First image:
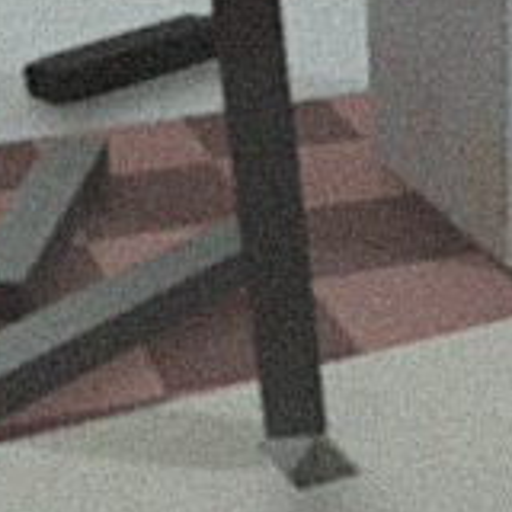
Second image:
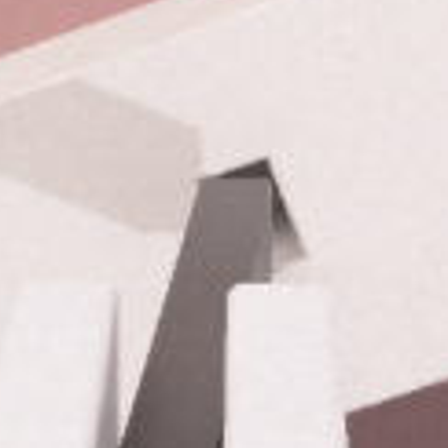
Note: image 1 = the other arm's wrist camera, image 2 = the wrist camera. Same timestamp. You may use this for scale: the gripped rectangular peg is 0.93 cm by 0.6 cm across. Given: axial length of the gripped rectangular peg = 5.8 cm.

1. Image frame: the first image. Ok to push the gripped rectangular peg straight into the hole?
Not yet. Tilt the gripped rectangular peg's rear end 3° right and 2° away from the camera, pivoting on its tip. Roll it 21° counterclockwise, as seen from its rear end. Move the gripped rectangular peg 1.2 mm right and 0.8 mm towards the camera. Then guide it straight in.
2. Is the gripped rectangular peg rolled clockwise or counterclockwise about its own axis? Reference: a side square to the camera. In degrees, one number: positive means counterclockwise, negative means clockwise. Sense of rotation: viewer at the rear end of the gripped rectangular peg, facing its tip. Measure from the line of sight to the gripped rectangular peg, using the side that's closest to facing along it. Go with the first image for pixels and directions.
0
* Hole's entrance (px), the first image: [309, 458]
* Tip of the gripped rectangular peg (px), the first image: [294, 415]
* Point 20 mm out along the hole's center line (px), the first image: [299, 269]
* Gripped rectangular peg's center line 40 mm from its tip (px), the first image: [248, 19]
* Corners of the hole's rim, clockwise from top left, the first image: [258, 444], [318, 429], [361, 472], [299, 489]
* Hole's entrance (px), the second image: [251, 220]
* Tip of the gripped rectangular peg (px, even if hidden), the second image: [236, 227]
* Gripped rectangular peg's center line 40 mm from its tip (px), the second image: [188, 431]
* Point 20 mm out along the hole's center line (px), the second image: [245, 300]
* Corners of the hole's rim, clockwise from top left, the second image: [196, 183], [266, 158], [305, 258], [236, 282]
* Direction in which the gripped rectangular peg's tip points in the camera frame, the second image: [0.10, -0.22, 0.97]
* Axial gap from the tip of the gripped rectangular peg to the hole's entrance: 4.4 mm
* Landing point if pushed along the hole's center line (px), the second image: [238, 211]
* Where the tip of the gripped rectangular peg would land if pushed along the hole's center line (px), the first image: [296, 455]
